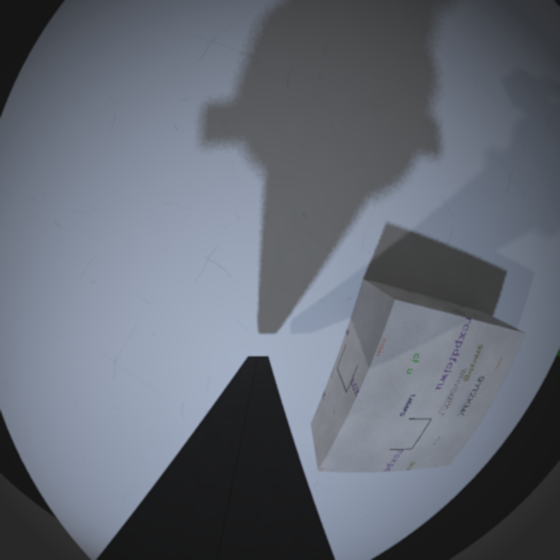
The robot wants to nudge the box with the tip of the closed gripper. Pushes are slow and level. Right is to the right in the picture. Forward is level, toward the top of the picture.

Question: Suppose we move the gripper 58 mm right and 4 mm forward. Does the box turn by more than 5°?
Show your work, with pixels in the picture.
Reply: The push goes from (258, 361) to (374, 351).
In the picture, it goes mostly right.
The center of mass is at (419, 388). Projected to the push's height, it's at (416, 385).
The push's line passes above the center of mass.
Pushing right, above the center of mass, turns it clockwise.
Answer: Yes.

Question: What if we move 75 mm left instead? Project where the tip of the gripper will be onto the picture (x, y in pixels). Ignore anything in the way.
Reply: (124, 352)

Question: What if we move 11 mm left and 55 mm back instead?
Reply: (244, 438)

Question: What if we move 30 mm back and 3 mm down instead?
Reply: (261, 404)

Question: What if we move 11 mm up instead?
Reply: (257, 373)

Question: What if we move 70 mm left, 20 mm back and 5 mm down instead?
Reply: (143, 379)
